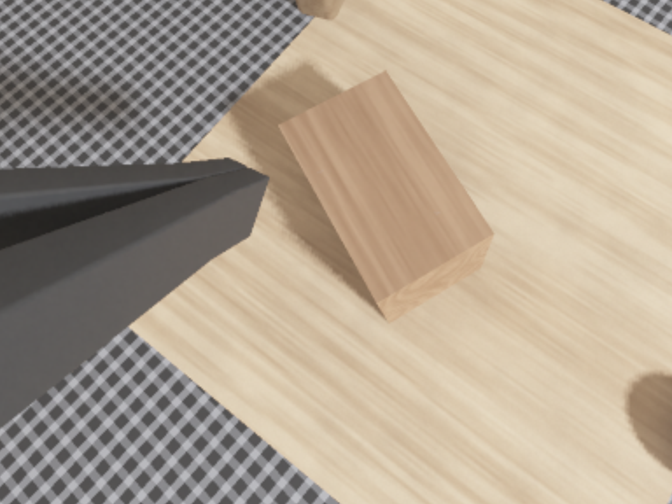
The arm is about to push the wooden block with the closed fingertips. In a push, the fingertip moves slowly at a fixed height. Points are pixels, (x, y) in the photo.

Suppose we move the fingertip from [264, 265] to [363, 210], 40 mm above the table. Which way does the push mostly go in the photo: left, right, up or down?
right

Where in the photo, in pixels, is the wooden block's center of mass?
[387, 202]

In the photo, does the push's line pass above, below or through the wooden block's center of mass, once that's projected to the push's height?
Through it

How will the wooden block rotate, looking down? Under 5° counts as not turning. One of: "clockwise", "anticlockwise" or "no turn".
no turn
